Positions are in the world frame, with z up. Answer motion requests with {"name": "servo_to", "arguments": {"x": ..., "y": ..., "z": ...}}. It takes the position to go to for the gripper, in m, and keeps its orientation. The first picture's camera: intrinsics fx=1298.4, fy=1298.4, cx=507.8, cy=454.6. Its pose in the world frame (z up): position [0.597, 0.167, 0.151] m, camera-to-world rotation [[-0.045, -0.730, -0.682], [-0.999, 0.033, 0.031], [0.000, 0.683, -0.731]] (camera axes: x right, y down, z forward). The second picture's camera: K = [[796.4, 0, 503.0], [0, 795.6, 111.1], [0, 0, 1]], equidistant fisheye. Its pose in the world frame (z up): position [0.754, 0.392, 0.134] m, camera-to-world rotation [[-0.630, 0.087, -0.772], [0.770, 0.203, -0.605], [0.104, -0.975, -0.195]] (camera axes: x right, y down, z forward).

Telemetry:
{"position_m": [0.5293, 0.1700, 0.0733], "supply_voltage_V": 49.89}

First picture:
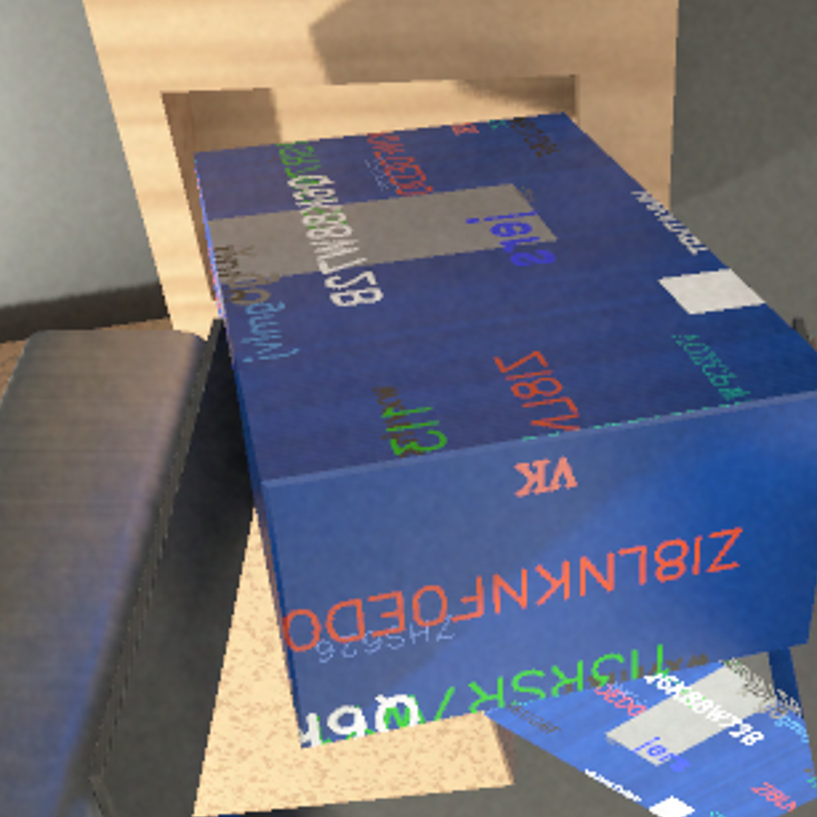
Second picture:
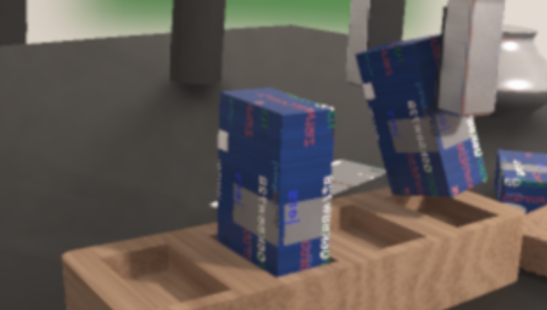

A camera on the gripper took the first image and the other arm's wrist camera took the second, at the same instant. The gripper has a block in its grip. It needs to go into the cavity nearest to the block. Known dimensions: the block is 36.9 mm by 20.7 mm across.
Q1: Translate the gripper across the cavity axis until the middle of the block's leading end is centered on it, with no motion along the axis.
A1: {"name": "servo_to", "arguments": {"x": 0.5286, "y": 0.1715, "z": 0.0733}}
